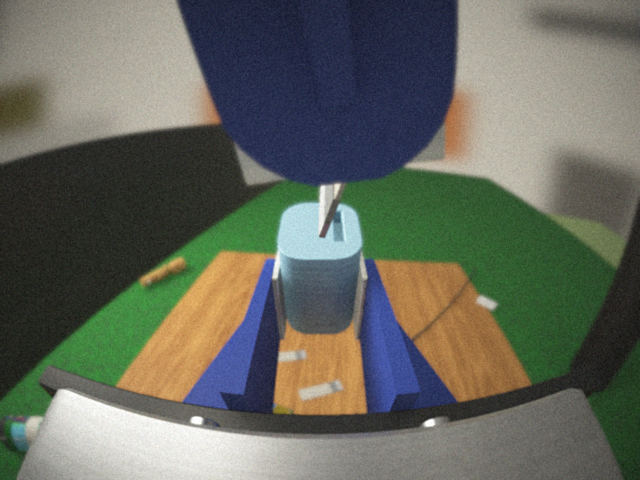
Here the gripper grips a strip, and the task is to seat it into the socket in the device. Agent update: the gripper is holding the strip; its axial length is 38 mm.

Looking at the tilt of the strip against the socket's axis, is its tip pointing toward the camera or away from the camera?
Away

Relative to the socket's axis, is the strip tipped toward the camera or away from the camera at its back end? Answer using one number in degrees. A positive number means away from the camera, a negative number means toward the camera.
-17

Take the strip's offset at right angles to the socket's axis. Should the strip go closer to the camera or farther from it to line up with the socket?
Farther

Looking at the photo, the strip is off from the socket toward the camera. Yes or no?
Yes

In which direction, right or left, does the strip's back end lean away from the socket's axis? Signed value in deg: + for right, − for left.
14

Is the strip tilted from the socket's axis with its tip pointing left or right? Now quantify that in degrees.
Left, 14°

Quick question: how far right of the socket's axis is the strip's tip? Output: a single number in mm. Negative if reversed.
-3

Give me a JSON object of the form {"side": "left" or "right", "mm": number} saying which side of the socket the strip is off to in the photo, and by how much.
{"side": "left", "mm": 3}
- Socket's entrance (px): (338, 224)
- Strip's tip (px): (322, 211)
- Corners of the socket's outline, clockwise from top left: (332, 210), (341, 210), (344, 240), (334, 240)
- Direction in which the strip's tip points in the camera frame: [-0.22, 0.56, 0.80]
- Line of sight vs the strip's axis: 42°

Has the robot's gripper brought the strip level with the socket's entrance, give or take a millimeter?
No
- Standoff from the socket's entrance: 13 mm
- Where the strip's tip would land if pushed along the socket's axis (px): (322, 262)
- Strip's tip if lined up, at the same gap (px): (340, 179)
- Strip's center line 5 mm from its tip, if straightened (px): (322, 188)
